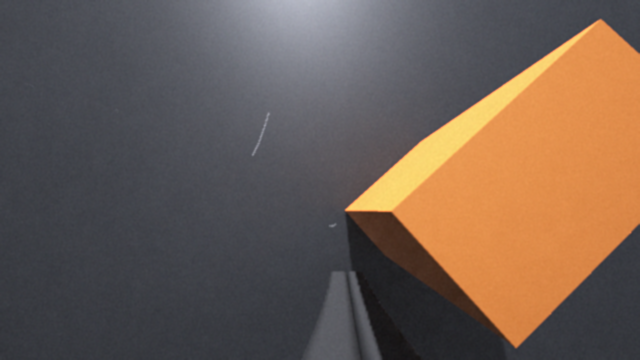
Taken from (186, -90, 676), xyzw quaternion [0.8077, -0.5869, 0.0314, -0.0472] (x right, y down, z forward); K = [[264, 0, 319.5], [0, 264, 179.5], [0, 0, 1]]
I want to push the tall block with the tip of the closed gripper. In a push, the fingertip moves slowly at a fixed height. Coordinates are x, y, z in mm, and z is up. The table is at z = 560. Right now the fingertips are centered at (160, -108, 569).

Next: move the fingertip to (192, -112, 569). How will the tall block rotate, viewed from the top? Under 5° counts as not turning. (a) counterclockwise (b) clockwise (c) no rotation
b

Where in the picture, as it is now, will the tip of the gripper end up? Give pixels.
(378, 213)

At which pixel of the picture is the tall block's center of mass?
(443, 190)

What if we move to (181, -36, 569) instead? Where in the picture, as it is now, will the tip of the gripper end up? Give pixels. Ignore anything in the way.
(192, 182)

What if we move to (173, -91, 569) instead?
(313, 242)

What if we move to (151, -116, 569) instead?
(358, 318)

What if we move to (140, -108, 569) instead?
(330, 340)
